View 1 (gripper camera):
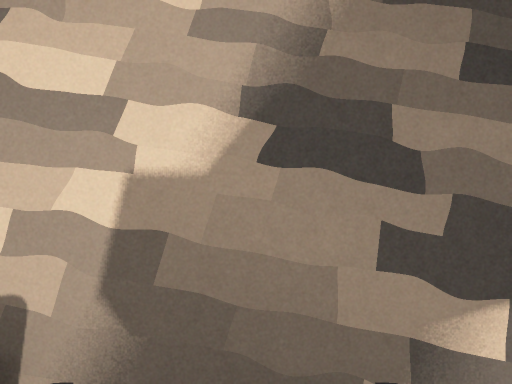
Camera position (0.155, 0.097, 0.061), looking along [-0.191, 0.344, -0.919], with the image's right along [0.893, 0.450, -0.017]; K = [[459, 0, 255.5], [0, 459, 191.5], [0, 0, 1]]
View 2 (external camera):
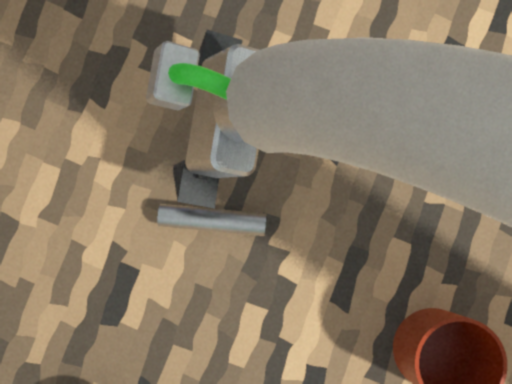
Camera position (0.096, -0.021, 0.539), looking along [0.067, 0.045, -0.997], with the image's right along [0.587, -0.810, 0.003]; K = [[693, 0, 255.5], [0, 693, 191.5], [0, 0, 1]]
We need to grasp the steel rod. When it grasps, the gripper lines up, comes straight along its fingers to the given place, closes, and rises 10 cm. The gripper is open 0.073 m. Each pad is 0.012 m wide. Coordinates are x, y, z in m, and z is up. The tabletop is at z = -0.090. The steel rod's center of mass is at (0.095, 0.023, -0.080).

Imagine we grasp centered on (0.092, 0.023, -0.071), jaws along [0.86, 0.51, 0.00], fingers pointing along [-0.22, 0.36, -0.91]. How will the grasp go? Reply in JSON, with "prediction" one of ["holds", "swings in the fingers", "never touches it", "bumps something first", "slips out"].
{"prediction": "slips out"}
